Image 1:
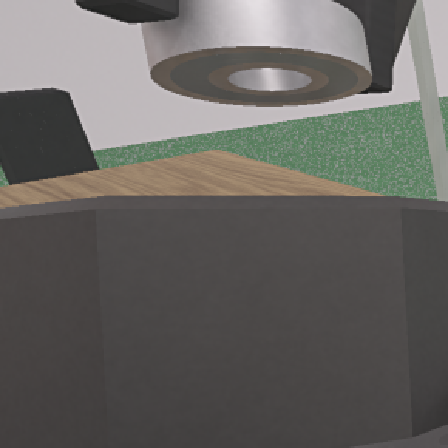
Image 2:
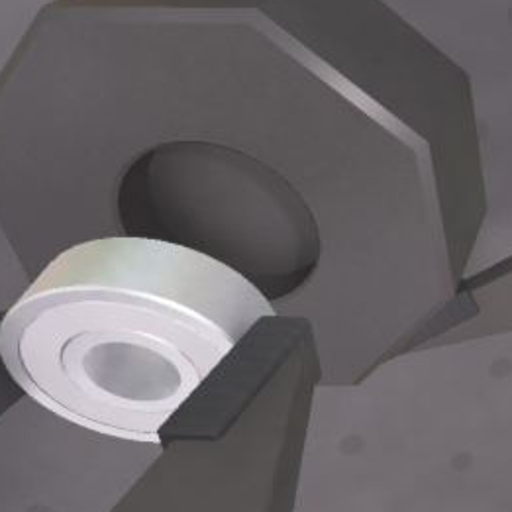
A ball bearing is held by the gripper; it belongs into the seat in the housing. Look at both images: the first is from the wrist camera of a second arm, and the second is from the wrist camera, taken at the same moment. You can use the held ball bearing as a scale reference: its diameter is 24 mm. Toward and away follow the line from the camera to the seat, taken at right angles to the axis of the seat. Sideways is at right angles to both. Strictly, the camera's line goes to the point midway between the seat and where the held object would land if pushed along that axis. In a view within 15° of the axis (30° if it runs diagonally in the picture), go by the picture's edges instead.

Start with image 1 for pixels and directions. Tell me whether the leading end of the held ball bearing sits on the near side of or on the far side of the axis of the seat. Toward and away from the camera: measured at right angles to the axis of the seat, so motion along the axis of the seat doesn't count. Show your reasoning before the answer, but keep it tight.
Image 1: leading end at (270, 80), seat at (301, 218)
Image 2: leading end at (165, 320), seat at (217, 230)
Let g be the gap along the axis, d the offset away from image 1's camera, and s the offset to the right in image 1
s ≈ -2.6 mm
In image 1 it looks 18.5 mm out along the axis: 1.0 g - 0.08 d = 18.5
In image 2 it looks 11.0 mm out along the axis: 0.66 g + 0.74 d + 0.12 s = 11.0
Solving: g = 18.4 mm, d = -1.1 mm
Final answer: near side

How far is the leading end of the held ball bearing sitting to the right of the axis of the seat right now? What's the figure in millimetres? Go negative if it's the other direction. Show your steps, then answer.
Leading end at (270, 80), seat at (301, 218)
Gap along the axis ≈ 18.5 mm
Pushed straight in, it lands at (278, 217)
Its miss has a component of 23.1 px left
Scale that way ≈ 8.98 px/mm
Offset = 23.1 / 8.98 = 2.6 mm
Final answer: -2.6

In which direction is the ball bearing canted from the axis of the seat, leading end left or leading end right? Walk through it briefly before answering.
Leading end at (270, 80)
10 mm back along its center line: (256, 6)
If it were straight, that would be at (266, 5)
The difference has a component of 10.4 px left
At about 9.44 px/mm, that's 10.4 / 9.44 = 1.1 mm
Its back end leans asin(1.1 / 10) = 6° that way, so its leading end points right
Final answer: right
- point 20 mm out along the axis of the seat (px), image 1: (293, 73)
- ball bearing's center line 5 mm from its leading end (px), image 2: (144, 353)
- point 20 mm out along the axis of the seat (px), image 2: (129, 325)
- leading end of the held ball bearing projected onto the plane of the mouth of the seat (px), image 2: (240, 234)
